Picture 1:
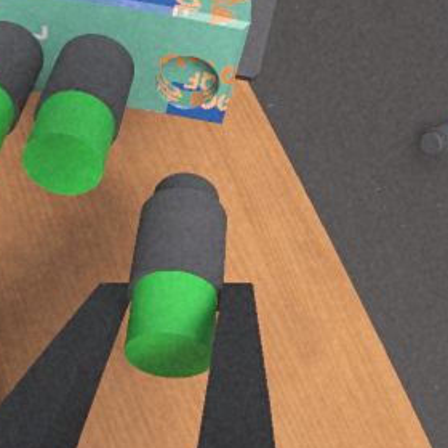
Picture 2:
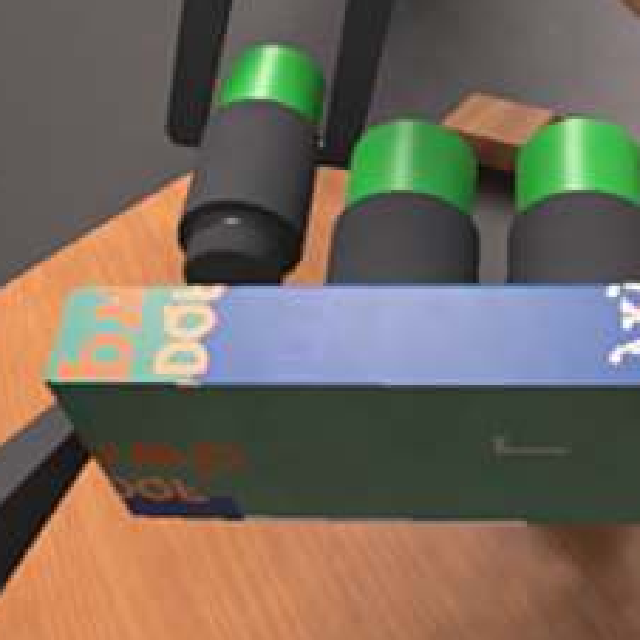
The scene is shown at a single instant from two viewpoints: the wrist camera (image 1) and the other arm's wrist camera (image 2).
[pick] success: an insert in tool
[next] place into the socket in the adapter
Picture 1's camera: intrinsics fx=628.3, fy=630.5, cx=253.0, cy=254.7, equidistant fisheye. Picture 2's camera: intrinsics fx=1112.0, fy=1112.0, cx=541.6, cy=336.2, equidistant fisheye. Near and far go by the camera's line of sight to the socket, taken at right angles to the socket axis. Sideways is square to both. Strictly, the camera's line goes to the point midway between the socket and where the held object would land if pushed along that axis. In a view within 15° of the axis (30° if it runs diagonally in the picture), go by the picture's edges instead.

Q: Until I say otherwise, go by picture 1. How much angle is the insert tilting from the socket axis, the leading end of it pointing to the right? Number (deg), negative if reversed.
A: 0

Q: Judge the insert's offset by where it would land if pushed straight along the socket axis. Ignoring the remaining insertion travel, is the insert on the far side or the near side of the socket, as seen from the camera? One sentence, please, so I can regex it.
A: It is on the far side.

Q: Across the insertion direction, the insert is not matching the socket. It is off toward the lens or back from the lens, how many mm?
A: Back from the lens, 16 mm.

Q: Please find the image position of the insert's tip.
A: [186, 195]

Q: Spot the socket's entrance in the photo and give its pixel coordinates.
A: [187, 83]

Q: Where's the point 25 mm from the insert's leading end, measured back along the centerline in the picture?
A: [178, 266]

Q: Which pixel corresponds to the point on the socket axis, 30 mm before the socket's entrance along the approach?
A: [176, 150]

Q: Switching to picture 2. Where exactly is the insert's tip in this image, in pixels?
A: [231, 282]

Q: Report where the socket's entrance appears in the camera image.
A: [208, 378]

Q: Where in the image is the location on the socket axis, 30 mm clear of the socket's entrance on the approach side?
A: [241, 222]

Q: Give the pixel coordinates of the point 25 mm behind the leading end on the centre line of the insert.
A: [254, 176]

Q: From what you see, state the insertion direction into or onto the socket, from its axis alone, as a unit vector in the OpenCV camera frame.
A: [0.00, 0.81, -0.58]

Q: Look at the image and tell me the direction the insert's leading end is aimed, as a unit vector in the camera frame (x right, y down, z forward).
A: [0.00, 0.81, -0.58]

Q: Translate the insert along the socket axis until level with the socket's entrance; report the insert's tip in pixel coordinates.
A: [201, 432]

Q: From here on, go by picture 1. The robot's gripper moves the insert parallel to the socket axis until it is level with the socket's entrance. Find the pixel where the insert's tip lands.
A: [195, 126]
